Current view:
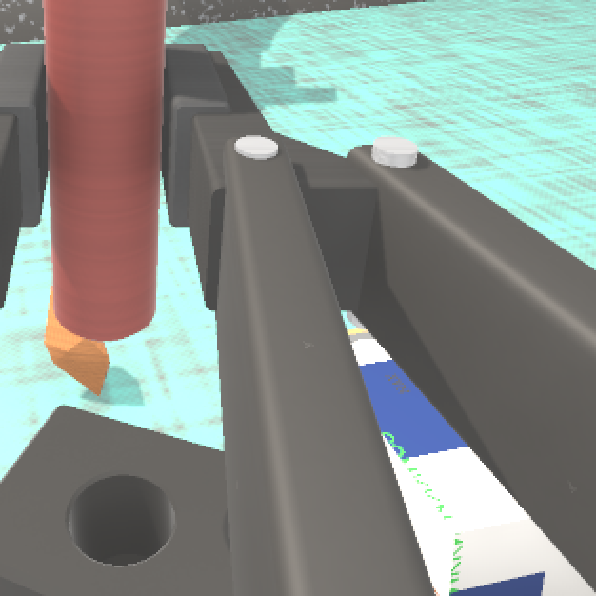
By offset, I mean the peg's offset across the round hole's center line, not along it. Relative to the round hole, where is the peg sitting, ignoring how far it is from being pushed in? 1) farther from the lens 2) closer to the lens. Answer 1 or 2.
1
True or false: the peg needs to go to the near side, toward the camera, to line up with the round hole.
True
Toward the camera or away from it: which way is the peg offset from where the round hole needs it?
Away
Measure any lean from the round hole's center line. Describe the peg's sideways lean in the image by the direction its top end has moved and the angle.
Right, 3.6°
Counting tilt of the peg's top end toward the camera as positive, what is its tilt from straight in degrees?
6.1°
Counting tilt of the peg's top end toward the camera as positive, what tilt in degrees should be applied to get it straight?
-6.1°
